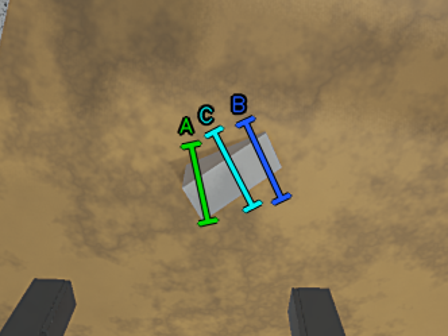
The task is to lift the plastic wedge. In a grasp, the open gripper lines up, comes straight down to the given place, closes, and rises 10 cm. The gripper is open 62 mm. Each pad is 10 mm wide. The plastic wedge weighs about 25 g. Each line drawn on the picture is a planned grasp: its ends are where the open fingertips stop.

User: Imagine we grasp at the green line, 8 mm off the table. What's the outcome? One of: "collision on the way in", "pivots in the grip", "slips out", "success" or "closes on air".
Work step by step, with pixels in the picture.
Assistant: Open fingertips: (191, 145) and (208, 221)
Way in: clear.
The fingers overlap it by 22 mm from their tips.
Width at the pads: 30 mm
Once gripped, the pads press on it about 10° from head-on.
Weight: about 25 g
Center of mass: (222, 177), 18 mm horizontally from the middle of where it's gripped
The pads can hold that.
Answer: success
